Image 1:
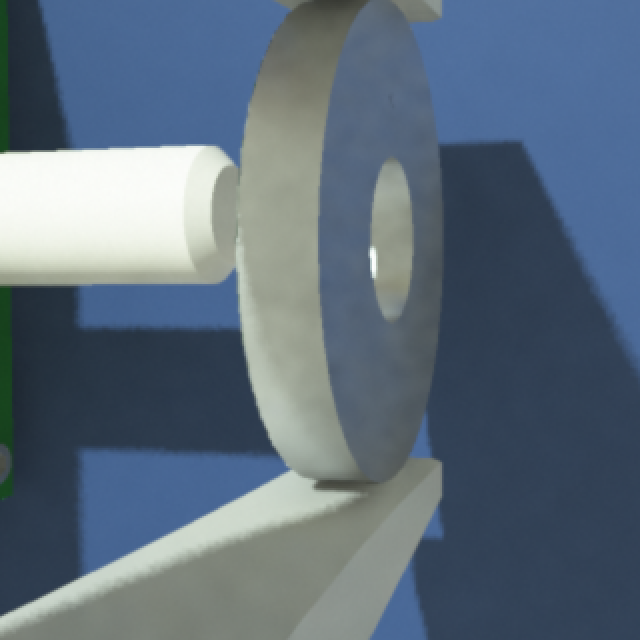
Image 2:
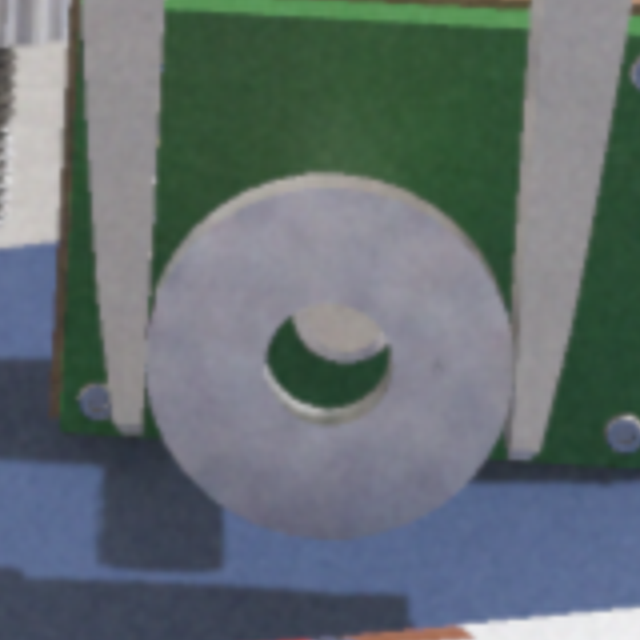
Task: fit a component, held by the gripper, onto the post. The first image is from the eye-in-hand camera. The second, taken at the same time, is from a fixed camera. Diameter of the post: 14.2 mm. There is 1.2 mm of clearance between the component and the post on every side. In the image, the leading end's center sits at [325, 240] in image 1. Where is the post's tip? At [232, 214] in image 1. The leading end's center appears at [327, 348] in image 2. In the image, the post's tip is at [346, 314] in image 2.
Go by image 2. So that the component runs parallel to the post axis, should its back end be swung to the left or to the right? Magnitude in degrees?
right, 1 deg
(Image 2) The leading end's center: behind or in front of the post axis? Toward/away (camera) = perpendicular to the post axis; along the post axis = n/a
behind
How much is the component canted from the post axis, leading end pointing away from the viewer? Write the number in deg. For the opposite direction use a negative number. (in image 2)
-1
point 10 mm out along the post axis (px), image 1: [324, 212]
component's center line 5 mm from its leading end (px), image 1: [372, 240]
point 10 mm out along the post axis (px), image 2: [349, 334]
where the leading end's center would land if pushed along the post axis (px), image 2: [325, 330]
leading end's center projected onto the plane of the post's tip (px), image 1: [242, 241]
